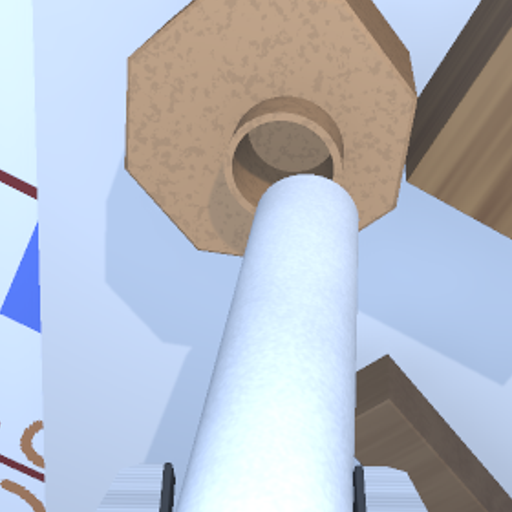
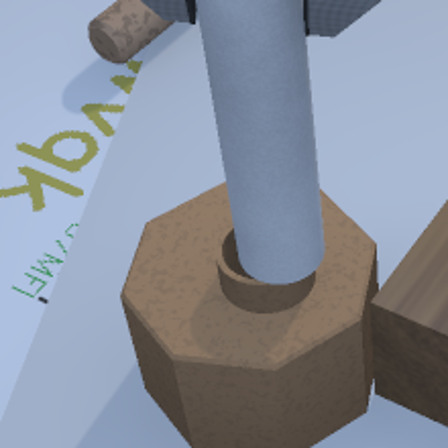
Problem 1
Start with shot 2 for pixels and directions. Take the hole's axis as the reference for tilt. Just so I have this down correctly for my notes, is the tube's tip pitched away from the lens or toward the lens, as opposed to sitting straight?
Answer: Away

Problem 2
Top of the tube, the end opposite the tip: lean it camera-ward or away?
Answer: Away

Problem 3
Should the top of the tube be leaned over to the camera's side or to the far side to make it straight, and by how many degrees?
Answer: To the far side, 2 degrees.

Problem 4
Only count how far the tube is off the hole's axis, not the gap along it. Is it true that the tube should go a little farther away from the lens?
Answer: Yes

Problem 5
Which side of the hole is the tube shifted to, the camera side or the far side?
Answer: The camera side, 8.6 mm.

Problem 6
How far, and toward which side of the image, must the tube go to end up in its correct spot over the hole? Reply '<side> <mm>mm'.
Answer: left 4.1mm

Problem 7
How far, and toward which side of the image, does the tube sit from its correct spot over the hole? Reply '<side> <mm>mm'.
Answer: right 4.1mm
